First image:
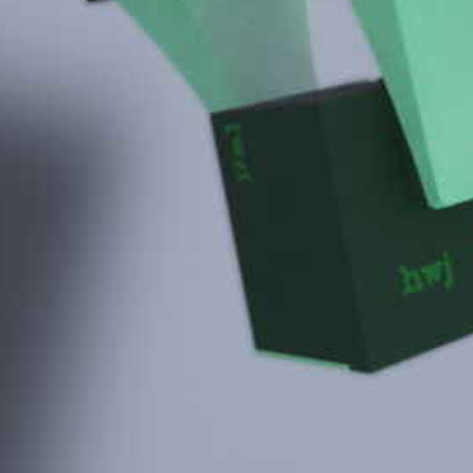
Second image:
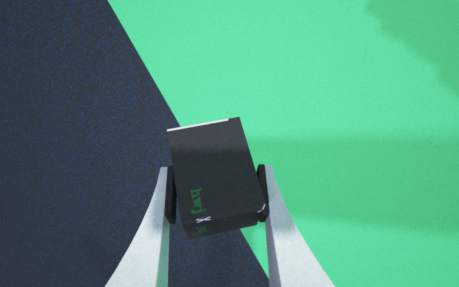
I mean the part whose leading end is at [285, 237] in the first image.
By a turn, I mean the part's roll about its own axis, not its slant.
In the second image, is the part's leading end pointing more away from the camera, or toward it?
Away
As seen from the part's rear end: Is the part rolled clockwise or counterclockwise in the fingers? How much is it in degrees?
10.8° counterclockwise
